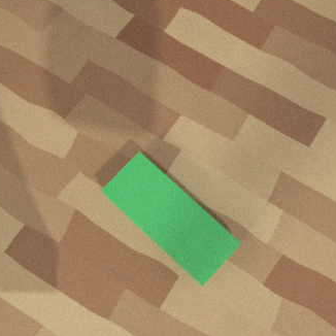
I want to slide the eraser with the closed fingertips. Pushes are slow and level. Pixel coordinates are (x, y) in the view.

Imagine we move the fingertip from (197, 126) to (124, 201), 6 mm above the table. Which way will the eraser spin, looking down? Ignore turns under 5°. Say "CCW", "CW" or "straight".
CCW
